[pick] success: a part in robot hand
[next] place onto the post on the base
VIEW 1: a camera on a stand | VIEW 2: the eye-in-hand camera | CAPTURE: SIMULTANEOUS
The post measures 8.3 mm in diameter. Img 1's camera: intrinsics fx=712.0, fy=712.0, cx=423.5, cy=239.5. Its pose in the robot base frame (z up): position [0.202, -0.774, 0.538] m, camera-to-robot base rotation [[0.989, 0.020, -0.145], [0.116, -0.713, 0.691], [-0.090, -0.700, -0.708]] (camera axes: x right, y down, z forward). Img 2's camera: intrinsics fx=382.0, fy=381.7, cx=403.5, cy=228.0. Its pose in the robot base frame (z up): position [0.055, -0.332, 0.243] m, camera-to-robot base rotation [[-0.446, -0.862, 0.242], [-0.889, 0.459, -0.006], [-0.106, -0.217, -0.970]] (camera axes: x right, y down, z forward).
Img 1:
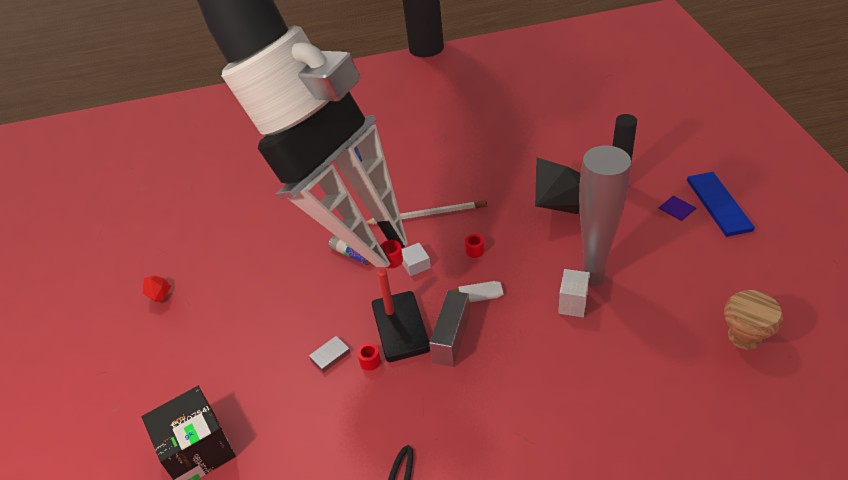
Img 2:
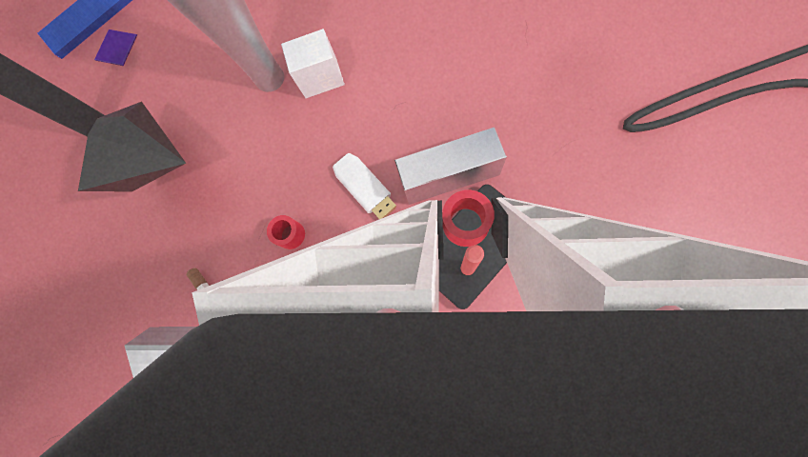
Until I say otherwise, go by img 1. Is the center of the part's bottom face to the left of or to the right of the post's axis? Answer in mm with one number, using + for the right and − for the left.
+10.6
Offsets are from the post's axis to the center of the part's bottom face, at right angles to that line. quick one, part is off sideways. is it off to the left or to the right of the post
to the right
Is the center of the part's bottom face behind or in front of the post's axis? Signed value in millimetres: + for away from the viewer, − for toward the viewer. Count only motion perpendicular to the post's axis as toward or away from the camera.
-3.8
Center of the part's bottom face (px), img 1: (392, 260)
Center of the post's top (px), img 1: (382, 271)
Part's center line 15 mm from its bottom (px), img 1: (390, 248)
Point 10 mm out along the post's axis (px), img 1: (380, 263)
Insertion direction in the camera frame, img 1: [0.09, 0.70, 0.71]
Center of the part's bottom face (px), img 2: (465, 223)
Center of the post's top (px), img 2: (474, 253)
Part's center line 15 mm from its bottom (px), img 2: (467, 214)
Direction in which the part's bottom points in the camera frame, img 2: [0.11, 0.22, 0.97]
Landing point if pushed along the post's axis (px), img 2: (464, 231)
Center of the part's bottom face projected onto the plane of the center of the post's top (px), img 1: (394, 272)
